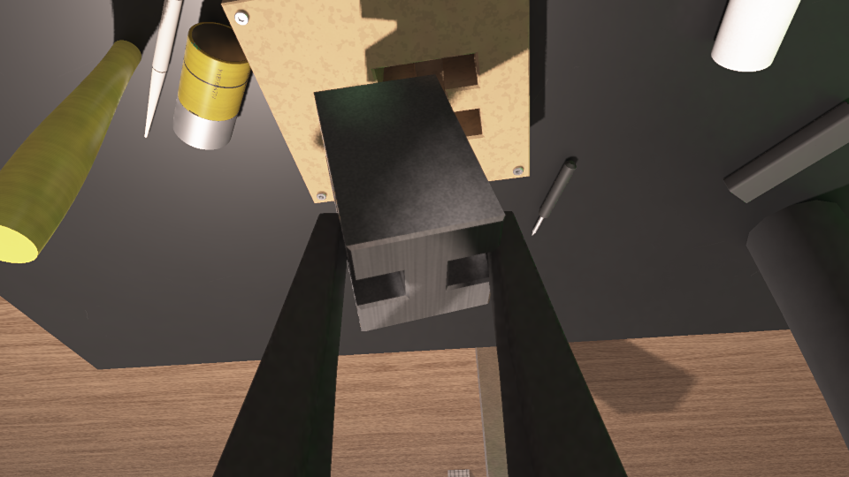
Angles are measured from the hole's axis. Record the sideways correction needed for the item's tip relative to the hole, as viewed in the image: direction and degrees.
Right, 14°
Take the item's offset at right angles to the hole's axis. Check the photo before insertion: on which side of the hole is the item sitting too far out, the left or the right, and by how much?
The left, 20 mm
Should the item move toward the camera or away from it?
away
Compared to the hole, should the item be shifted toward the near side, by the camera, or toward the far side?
Toward the far side, 15 mm.
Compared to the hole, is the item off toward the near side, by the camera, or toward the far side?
Toward the near side, 15 mm.
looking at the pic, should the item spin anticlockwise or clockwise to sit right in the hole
anticlockwise
